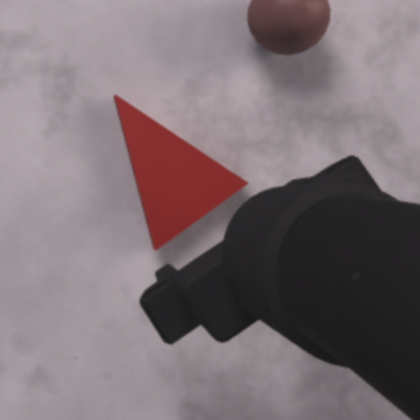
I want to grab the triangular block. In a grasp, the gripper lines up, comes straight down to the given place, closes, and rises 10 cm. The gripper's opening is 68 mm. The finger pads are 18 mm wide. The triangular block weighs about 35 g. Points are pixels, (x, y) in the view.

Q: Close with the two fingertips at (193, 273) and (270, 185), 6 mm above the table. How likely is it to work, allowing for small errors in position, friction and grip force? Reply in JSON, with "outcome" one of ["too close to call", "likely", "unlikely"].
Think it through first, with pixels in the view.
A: Way in: clear.
Between the pads: nothing. They close 2 mm to the side of it.
Answer: {"outcome": "unlikely"}
